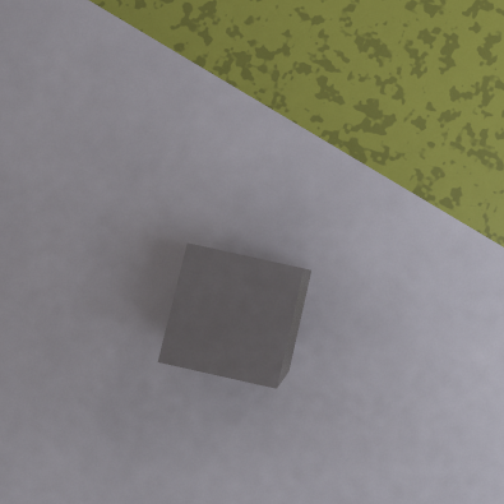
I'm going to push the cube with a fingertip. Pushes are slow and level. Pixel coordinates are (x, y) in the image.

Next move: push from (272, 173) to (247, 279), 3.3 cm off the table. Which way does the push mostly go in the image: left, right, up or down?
down

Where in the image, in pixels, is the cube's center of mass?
(242, 311)

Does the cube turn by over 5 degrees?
No.
